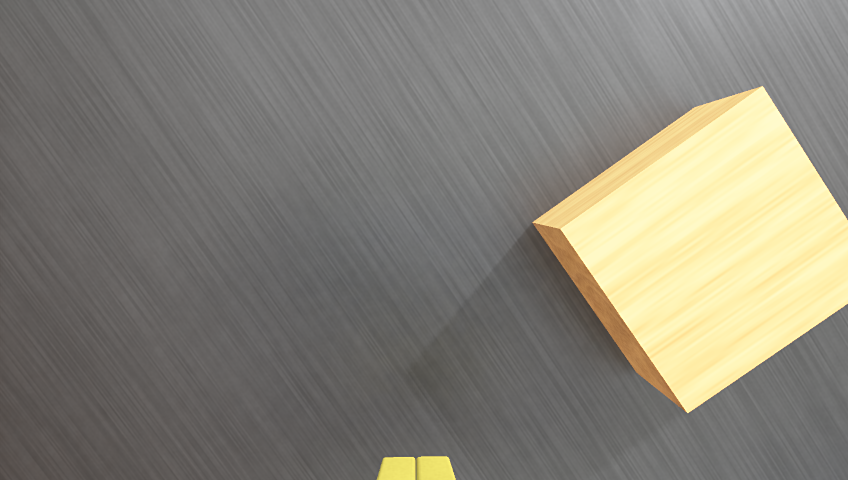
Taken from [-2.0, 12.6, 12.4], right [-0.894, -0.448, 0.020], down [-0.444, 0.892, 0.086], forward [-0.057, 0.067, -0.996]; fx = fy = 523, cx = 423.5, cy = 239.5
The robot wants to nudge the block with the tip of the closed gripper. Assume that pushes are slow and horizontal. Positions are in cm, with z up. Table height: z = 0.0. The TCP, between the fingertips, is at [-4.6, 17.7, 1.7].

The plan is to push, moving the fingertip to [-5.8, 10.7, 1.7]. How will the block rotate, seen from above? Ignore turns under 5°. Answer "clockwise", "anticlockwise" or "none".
clockwise
